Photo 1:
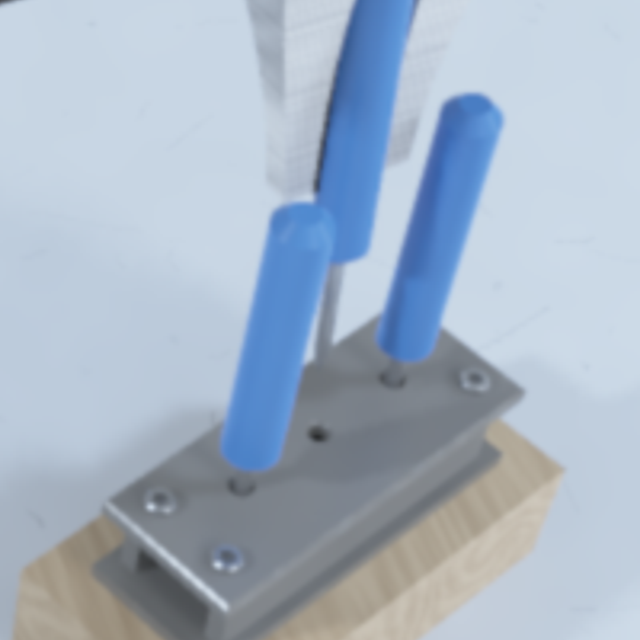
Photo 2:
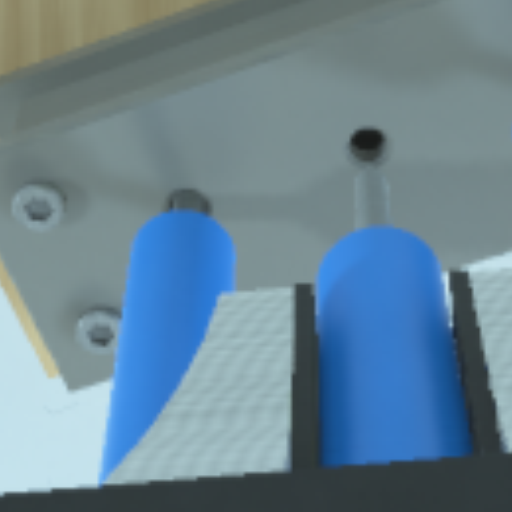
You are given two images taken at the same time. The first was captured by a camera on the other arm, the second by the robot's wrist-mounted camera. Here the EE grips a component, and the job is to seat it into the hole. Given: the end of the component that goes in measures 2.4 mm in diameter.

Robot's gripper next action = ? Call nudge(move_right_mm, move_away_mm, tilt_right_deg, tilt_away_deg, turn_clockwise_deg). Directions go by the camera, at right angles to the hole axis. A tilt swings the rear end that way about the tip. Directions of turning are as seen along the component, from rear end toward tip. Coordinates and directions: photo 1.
nudge(2.1, -2.2, 4, -5, 0)
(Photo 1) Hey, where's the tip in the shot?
(318, 370)
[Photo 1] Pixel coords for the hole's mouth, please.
(318, 431)
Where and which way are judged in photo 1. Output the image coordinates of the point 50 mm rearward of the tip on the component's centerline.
(367, 62)
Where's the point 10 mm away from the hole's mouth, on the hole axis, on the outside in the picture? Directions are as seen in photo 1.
(331, 383)
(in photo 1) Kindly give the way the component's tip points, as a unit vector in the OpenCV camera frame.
[-0.01, 0.66, 0.75]
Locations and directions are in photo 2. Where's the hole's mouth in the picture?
(368, 147)
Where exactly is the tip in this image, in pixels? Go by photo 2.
(368, 166)
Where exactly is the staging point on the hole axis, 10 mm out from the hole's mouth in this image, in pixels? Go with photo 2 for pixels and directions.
(372, 205)
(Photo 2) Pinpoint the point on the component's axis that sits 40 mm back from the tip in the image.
(392, 410)
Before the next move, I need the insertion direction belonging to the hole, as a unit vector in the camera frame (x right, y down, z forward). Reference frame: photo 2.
[0.02, -0.50, 0.87]
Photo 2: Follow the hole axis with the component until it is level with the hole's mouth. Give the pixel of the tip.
(364, 113)
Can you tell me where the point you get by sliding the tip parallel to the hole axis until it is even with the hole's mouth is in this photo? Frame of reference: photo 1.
(306, 416)
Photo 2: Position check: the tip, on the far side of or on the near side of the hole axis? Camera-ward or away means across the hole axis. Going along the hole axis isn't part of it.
near side
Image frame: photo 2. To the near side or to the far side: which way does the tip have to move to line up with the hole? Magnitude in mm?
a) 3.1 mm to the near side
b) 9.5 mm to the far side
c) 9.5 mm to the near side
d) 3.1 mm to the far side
d
